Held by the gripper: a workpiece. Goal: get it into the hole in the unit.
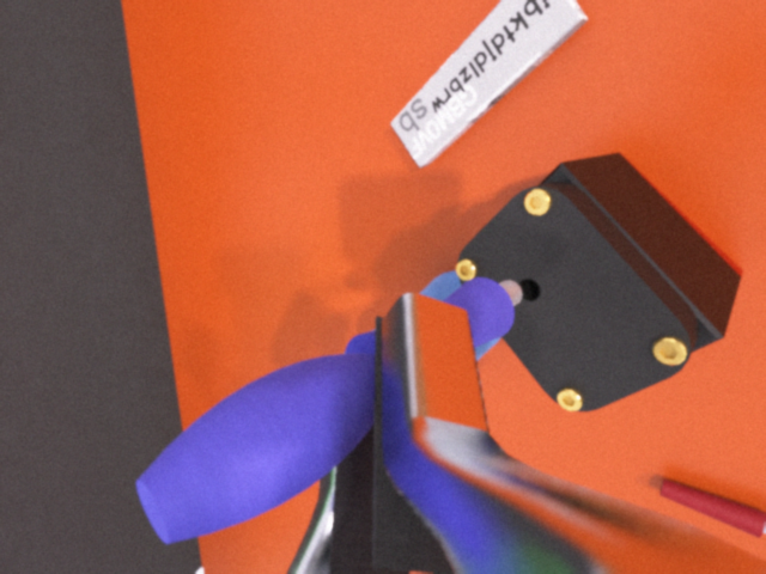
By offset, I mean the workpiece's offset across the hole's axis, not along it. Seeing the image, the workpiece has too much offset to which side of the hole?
The right
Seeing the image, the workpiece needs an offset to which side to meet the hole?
The left
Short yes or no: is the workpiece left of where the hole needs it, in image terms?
No
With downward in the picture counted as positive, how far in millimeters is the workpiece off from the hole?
-9 mm
